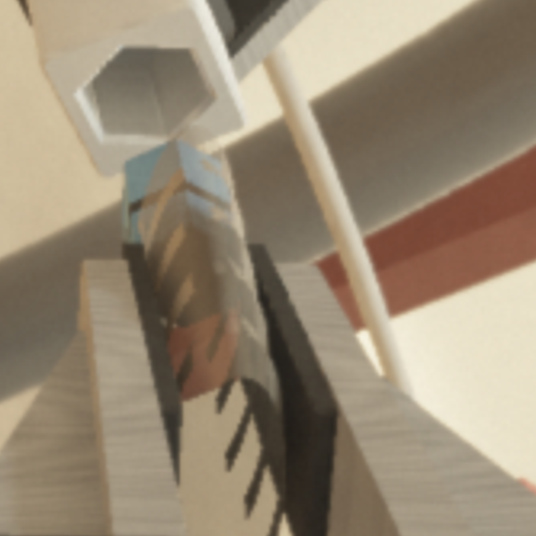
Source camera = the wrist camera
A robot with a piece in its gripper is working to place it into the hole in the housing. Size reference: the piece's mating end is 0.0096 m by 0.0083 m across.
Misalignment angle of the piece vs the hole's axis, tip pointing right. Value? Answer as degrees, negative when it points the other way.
3
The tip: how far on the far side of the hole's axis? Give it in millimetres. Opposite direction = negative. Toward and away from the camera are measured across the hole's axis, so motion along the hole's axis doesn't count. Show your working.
Tip at [172, 184], hole at [146, 96]
Gap along the axis ≈ 5.0 mm
Pushed straight in, it lands at [161, 144]
Its miss has a component of 50.2 px away from the camera
Scale that way ≈ 8.69 px/mm
Offset = 50.2 / 8.69 = 5.8 mm
Answer: 5.8
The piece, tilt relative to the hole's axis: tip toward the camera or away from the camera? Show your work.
Tip at [172, 184]
30 mm back along its center line: [212, 423]
If it were straight, that would be at [248, 478]
The difference has a component of 53.2 px toward the camera
At about 8.8 px/mm, that's 53.2 / 8.8 = 6.0 mm
Its tail end leans asin(6.0 / 30) = 12° that way, so its tip points away from the camera
Answer: Away
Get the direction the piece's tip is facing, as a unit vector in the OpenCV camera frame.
[0.02, -0.50, 0.87]
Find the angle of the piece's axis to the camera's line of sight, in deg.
33°
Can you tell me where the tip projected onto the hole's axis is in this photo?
[157, 135]
